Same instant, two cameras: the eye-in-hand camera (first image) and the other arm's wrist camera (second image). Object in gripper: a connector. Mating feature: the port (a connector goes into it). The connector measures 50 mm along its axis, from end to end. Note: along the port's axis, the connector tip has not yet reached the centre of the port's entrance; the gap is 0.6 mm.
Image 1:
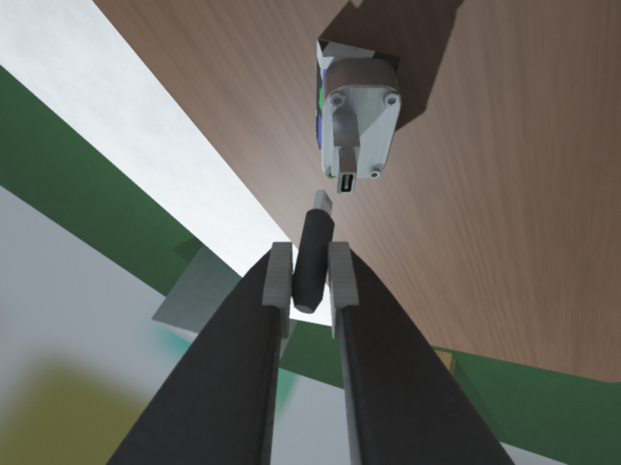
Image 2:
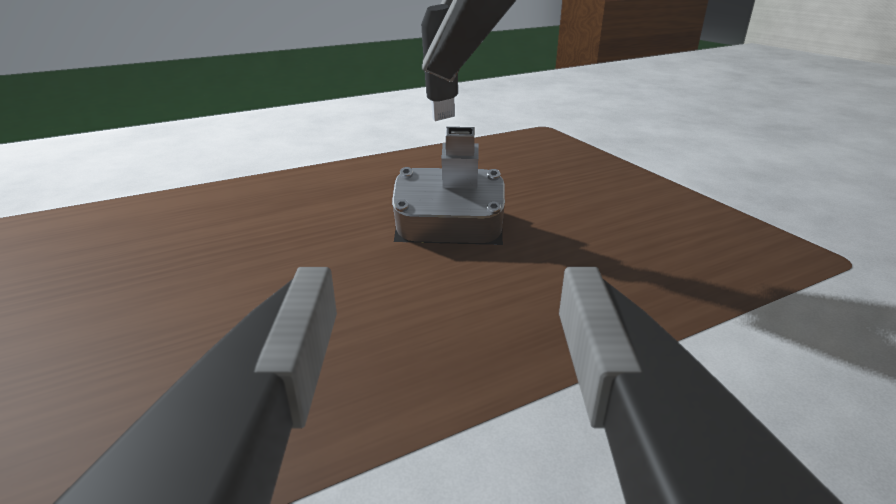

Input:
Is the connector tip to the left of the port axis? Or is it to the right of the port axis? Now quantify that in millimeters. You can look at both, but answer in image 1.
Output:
9.5 mm left
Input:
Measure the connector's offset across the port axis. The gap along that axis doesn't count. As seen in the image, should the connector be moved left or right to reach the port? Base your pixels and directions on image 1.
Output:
Right
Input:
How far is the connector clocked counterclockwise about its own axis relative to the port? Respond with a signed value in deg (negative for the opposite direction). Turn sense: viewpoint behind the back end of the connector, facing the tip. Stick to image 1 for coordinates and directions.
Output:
+26
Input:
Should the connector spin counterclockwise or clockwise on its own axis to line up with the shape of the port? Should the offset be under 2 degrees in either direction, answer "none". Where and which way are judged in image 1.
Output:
clockwise
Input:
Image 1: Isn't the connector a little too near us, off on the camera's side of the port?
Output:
No
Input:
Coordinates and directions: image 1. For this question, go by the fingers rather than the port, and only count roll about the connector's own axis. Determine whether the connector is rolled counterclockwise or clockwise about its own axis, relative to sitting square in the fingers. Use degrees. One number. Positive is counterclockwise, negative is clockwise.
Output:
+26
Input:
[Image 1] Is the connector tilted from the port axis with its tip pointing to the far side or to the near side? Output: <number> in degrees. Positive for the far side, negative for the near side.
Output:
-1
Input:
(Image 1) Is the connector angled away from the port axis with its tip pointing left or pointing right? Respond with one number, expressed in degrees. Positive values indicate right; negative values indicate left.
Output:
+10
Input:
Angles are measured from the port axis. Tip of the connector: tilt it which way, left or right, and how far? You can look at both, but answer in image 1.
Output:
10° to the left
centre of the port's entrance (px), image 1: (346, 183)
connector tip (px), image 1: (324, 197)
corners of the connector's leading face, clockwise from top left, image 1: (315, 190), (324, 188), (333, 203), (325, 204)
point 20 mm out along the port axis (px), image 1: (350, 223)
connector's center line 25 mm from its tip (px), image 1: (315, 247)
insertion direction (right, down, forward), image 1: [0.00, -0.84, 0.54]
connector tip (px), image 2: (443, 117)
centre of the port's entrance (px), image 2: (460, 131)
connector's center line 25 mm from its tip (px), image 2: (441, 66)
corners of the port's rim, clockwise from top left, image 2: (448, 127), (472, 128), (472, 134), (448, 134)
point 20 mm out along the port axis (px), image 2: (460, 95)
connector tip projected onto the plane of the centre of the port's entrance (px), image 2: (443, 118)
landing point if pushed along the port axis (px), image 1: (324, 195)
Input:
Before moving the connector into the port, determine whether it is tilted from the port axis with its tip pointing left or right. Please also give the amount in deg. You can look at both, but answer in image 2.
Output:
1 degree right
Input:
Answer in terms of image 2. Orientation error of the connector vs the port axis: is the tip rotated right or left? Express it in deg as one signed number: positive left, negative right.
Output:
-1
